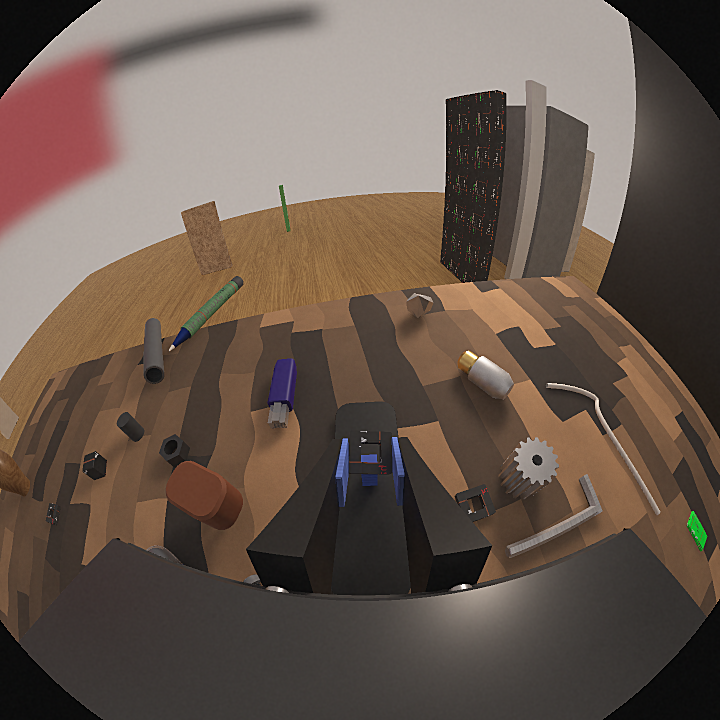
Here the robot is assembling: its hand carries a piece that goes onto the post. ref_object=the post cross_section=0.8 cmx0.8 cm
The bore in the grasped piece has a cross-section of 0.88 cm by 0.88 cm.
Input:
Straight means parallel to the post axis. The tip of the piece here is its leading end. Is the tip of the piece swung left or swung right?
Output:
It's swung left.
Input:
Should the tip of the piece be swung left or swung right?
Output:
It should be swung right.
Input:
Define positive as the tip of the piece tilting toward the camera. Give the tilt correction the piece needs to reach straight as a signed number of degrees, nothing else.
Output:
18
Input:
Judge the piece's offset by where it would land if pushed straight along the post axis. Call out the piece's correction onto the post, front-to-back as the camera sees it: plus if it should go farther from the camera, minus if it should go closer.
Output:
+1 mm
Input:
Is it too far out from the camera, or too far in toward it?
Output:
Too far in toward the camera, 1 mm.
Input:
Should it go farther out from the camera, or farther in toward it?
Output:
Farther out from the camera, 1 mm.
